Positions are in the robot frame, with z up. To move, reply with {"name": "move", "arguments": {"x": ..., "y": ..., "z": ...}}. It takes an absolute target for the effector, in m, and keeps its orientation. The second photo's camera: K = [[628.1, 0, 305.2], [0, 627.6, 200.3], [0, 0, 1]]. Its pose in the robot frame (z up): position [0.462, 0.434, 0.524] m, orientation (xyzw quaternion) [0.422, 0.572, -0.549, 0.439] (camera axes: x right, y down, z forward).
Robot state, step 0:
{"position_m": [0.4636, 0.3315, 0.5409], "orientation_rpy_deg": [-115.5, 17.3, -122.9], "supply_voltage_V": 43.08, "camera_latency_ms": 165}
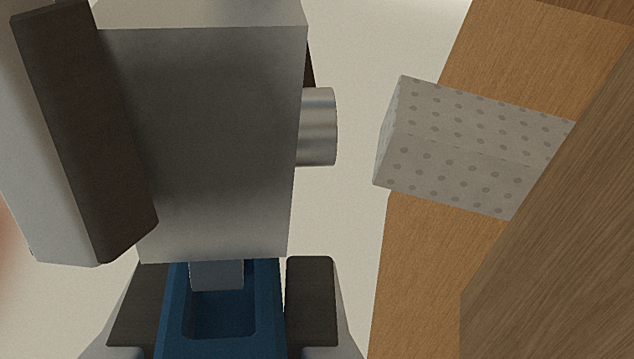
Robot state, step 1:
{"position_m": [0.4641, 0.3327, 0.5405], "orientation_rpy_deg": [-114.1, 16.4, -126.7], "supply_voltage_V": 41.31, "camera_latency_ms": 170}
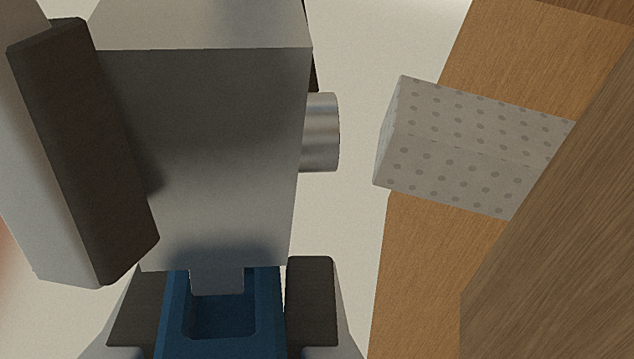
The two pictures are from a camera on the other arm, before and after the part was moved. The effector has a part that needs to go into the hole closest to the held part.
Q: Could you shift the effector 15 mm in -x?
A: {"name": "move", "arguments": {"x": 0.4491, "y": 0.3327, "z": 0.5405}}
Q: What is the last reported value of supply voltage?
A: 41.31 V
